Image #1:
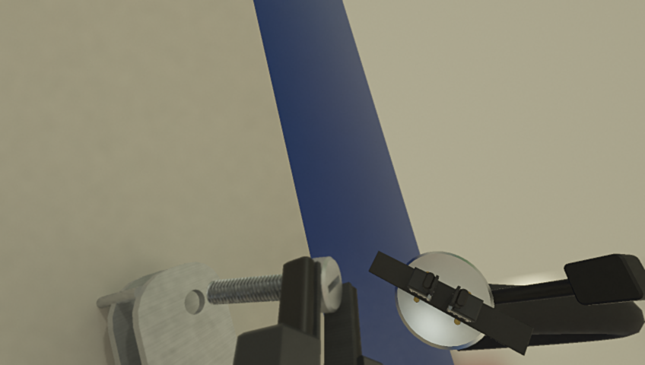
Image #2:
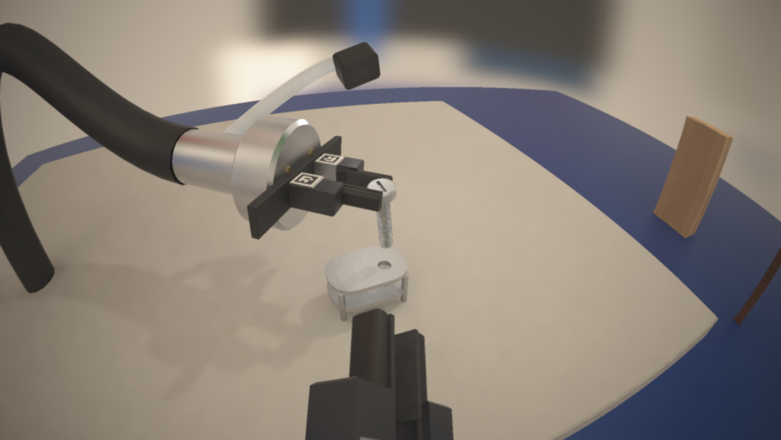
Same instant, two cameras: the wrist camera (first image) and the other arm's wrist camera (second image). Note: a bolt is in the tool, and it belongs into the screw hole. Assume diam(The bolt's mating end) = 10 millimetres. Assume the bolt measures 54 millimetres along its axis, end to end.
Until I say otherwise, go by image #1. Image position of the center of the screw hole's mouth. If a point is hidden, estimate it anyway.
(195, 301)
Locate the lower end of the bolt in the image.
(213, 292)
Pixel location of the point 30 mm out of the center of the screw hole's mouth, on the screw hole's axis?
(243, 291)
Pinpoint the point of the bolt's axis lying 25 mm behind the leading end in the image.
(265, 288)
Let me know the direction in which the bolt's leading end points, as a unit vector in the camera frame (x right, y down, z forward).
[-0.92, 0.18, 0.34]
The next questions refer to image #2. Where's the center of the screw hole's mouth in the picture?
(384, 265)
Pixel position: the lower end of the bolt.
(386, 244)
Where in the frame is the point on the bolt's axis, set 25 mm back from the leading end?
(384, 219)
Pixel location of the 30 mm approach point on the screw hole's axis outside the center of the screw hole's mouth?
(384, 233)
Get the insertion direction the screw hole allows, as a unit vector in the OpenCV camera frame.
[-0.02, 0.83, 0.56]
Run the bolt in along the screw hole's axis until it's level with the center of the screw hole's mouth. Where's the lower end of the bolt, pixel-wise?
(386, 261)
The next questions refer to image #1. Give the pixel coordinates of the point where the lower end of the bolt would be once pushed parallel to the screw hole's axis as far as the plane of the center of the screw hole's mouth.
(187, 298)
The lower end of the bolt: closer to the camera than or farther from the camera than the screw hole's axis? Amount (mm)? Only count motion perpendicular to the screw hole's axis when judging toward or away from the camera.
4 mm closer
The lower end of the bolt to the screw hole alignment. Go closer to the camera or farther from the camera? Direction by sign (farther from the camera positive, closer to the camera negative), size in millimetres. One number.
4
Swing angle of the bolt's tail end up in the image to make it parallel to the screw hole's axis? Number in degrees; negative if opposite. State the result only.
6
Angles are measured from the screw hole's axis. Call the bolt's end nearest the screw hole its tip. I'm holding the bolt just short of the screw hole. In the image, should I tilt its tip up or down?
Down
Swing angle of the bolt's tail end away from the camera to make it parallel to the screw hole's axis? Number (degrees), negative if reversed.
-8
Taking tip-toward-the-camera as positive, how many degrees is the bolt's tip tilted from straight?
8 degrees
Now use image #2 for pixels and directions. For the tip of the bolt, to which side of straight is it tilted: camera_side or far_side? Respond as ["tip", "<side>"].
["tip", "far_side"]
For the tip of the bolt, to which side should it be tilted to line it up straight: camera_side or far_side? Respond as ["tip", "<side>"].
["tip", "camera_side"]
